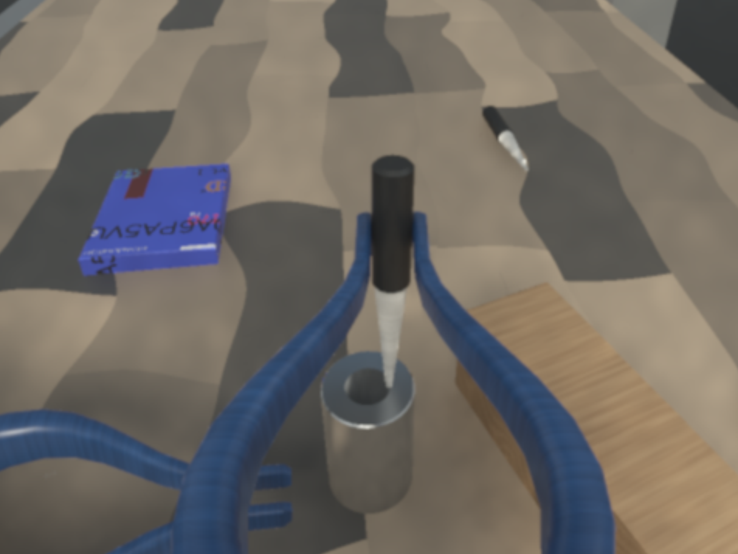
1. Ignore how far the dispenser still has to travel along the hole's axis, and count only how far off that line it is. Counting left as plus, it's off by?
-6 mm

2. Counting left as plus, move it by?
6 mm

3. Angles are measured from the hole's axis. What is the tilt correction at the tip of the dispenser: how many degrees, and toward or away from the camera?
4° away from the camera

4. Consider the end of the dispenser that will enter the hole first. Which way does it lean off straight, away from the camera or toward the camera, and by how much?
Toward the camera, 4°

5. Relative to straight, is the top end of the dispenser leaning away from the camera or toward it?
It leans 4 degrees away from the camera.
